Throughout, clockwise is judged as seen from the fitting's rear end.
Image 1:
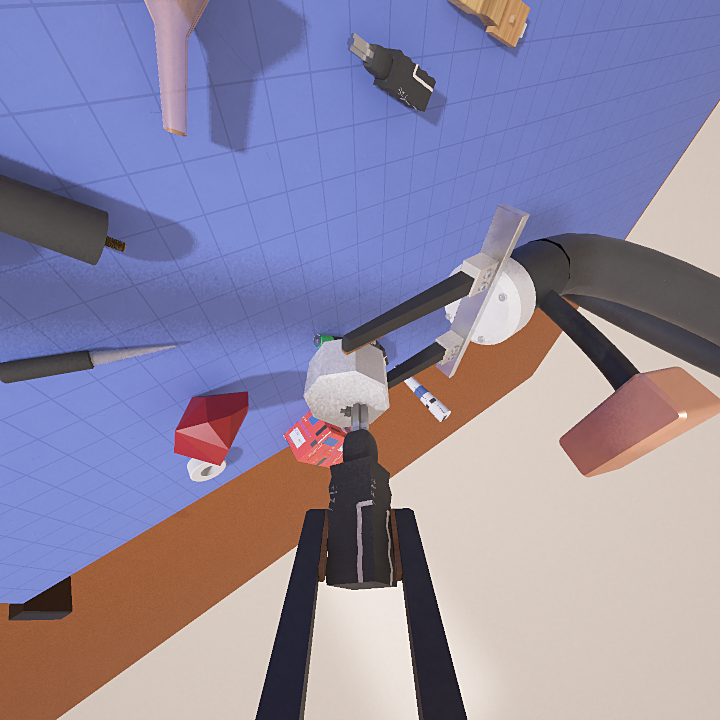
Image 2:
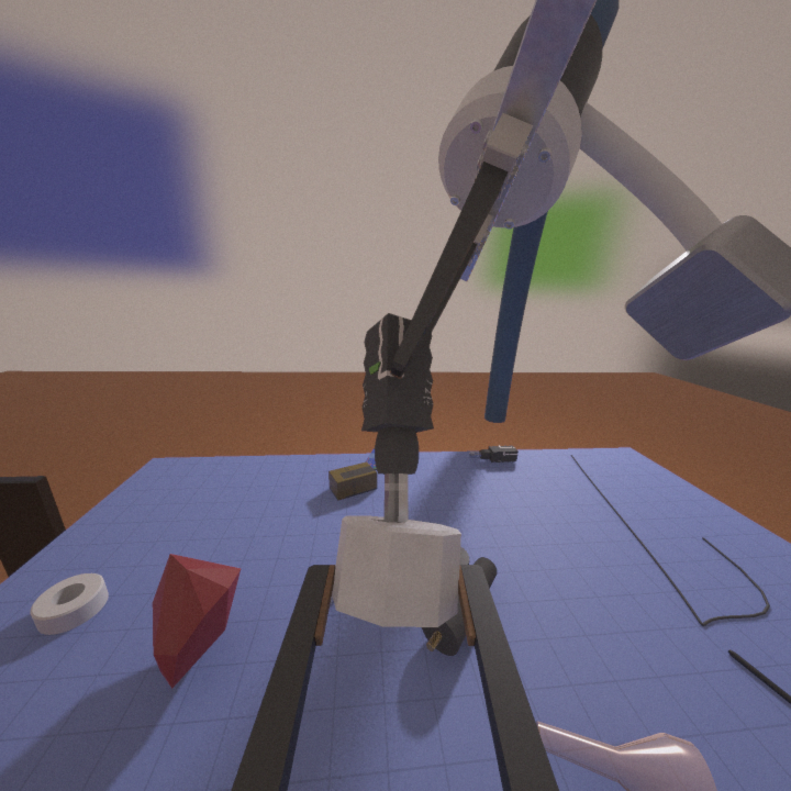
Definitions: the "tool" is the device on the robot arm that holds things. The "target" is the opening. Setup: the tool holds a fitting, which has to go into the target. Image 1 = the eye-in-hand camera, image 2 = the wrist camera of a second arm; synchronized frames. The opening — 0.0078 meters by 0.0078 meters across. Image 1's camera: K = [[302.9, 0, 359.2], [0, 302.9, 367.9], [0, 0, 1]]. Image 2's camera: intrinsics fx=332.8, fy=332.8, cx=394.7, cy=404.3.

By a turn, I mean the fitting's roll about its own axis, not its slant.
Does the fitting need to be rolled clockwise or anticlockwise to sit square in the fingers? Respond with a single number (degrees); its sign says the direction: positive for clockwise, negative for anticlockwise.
27

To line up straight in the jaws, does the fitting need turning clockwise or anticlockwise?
Clockwise
